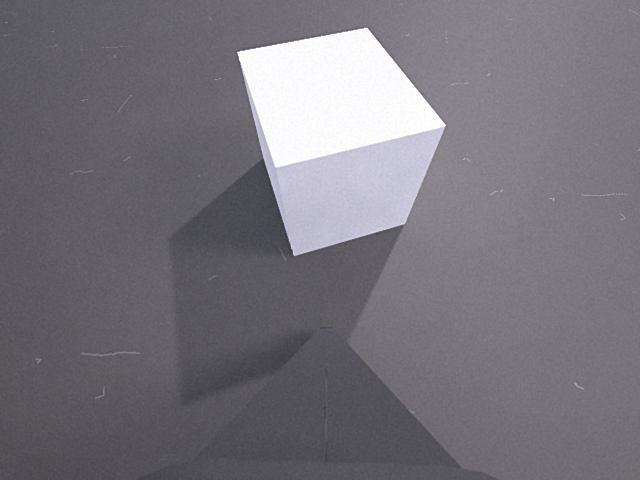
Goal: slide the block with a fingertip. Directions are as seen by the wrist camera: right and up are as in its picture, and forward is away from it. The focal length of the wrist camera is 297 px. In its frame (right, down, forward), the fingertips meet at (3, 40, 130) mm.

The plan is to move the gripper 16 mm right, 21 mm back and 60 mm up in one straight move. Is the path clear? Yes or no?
Yes
